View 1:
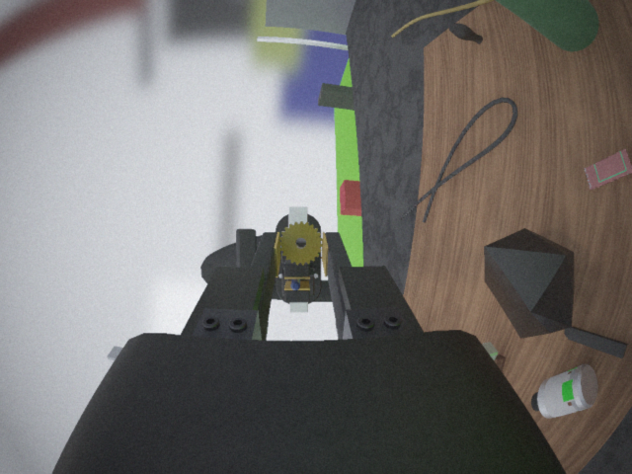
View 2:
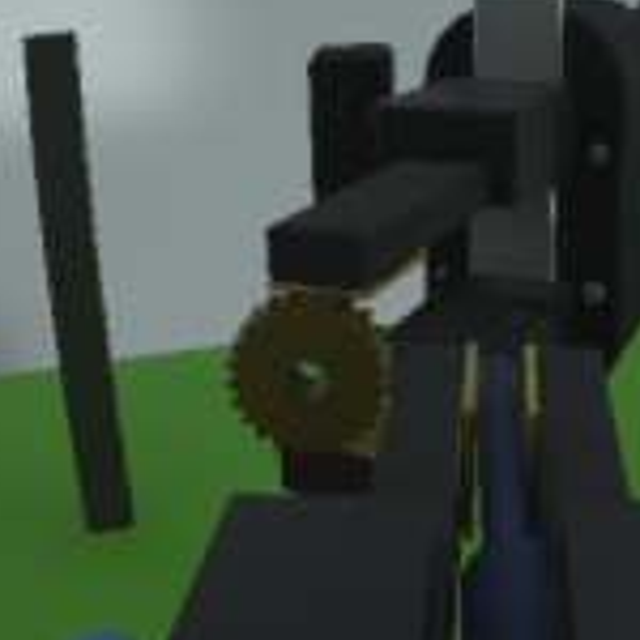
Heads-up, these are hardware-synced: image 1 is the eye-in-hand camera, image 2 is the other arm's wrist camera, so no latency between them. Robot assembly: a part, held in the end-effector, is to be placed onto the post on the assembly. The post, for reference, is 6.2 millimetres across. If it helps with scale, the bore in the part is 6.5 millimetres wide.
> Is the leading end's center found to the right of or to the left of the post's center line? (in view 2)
left

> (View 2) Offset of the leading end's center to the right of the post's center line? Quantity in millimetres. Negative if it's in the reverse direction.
-28.2

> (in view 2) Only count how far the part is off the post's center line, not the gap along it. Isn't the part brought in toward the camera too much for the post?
No

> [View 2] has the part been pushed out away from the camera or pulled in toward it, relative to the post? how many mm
pushed out away from the camera, 7.8 mm

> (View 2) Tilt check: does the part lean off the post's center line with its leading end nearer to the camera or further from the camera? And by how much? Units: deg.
further, 2°

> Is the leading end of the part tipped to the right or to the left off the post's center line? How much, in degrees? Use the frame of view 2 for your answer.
left, 1°

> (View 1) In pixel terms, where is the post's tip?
(295, 286)

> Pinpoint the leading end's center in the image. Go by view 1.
(301, 242)

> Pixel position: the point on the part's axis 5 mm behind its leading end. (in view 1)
(301, 242)

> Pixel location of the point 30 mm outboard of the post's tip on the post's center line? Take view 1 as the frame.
(294, 297)

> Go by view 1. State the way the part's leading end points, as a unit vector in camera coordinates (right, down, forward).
[-0.02, -0.04, 1.00]

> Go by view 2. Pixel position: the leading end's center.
(306, 382)

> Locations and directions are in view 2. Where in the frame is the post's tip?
(494, 369)

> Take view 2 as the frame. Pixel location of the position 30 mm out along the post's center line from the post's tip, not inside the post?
(488, 306)

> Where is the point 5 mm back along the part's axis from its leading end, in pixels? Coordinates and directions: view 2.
(310, 369)

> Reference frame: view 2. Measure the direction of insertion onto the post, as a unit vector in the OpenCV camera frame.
[0.05, 0.38, -0.93]

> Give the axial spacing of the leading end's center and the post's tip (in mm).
5.2 mm

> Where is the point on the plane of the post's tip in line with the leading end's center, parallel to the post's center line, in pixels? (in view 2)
(302, 395)

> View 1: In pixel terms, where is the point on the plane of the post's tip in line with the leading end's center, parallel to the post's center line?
(301, 241)

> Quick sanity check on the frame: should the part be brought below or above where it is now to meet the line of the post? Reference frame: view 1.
Below

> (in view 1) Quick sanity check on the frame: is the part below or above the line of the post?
Above
